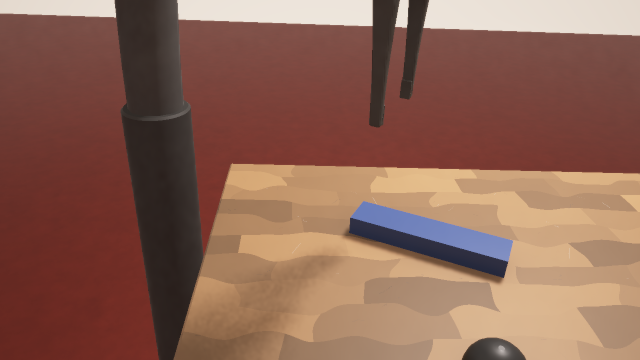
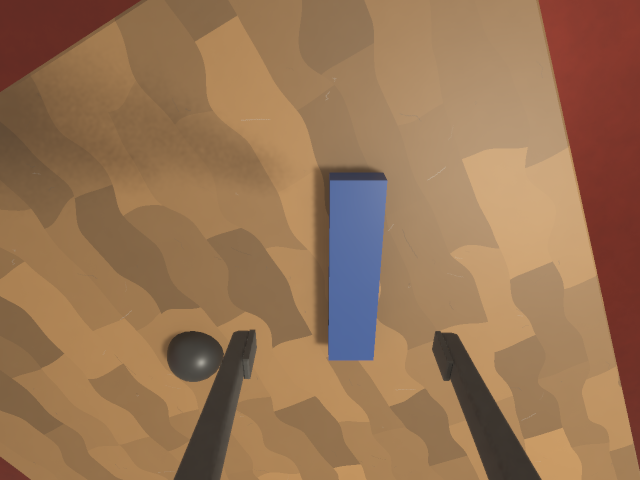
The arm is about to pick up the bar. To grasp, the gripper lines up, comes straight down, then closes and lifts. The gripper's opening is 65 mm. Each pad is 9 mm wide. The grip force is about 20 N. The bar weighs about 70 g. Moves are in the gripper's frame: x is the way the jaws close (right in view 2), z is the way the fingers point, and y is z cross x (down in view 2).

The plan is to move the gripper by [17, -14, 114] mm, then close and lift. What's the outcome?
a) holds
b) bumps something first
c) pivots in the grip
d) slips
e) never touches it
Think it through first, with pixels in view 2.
Open fingertips: [309, 196] and [415, 197]
Their height above the table: 10 mm
Way in: clear.
The fingers overlap it by 7 mm from their tips.
Width at the pads: 33 mm
Once gripped, the pads press on it head-on.
Weight: about 70 g
Center of mass: [353, 274], 56 mm horizontally from the middle of where it's gripped
The pads can hold that.
Answer: a
